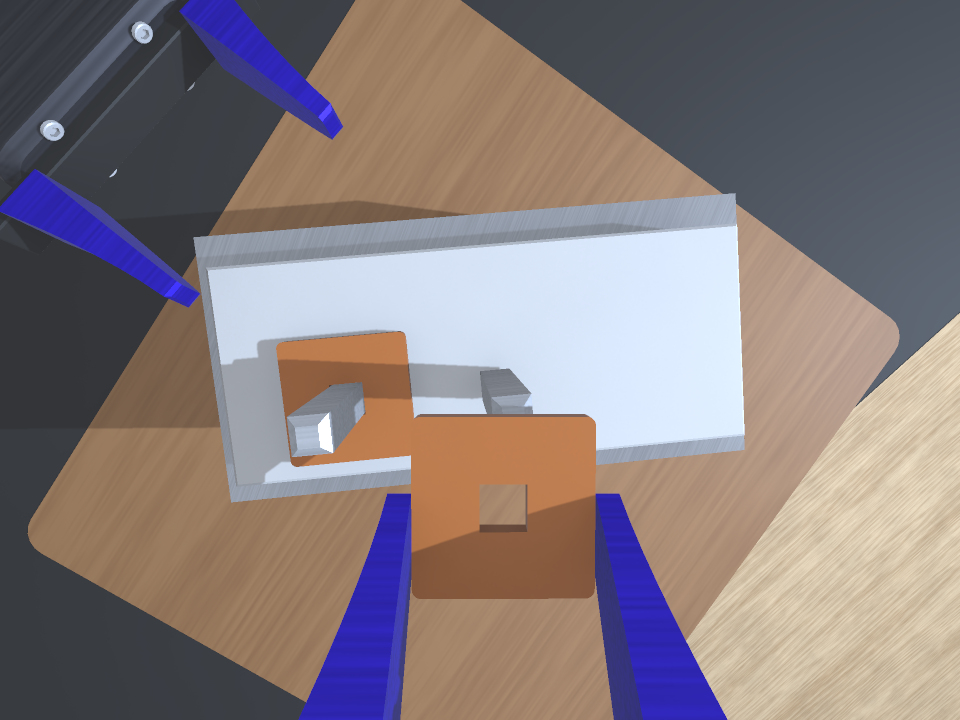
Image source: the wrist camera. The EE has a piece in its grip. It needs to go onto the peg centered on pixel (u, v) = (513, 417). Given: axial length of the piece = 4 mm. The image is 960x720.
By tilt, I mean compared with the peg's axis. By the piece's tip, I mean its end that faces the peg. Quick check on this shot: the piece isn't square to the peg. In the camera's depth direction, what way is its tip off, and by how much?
Away from the camera, 4°

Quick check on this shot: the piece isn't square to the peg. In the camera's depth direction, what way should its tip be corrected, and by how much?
Toward the camera, 4°

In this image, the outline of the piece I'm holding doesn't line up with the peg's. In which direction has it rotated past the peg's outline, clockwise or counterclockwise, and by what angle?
Clockwise, 5°.

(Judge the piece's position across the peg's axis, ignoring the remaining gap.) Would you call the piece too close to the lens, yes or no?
No

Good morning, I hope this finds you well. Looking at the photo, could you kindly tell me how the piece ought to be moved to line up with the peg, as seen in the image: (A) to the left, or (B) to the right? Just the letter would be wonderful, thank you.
B

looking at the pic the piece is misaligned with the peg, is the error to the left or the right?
to the left

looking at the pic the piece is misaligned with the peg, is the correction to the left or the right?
to the right
